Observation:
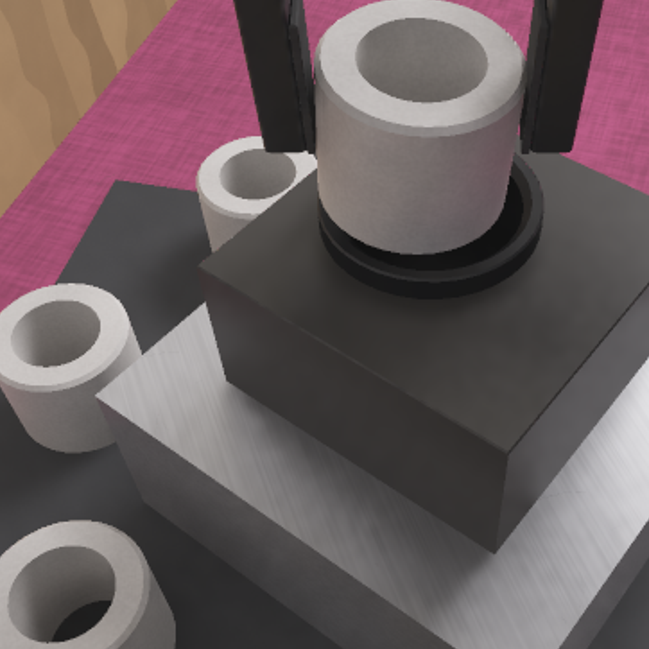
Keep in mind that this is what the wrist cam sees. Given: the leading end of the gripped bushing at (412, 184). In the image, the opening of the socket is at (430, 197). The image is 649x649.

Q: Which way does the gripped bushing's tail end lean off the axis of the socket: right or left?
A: Right

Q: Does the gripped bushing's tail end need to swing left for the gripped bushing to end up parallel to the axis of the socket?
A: Yes

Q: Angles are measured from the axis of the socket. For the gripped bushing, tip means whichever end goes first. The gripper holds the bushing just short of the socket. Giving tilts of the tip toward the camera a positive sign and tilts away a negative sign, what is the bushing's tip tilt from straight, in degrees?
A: -2°

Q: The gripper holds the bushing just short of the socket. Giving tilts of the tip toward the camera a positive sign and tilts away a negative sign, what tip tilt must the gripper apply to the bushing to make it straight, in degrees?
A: +2°
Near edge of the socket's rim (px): (430, 264)
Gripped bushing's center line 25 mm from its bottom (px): (421, 68)
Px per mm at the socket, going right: 5.3
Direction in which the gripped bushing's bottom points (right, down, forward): [-0.06, 0.54, 0.84]
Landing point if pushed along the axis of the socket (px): (412, 197)
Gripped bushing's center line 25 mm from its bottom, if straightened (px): (411, 64)
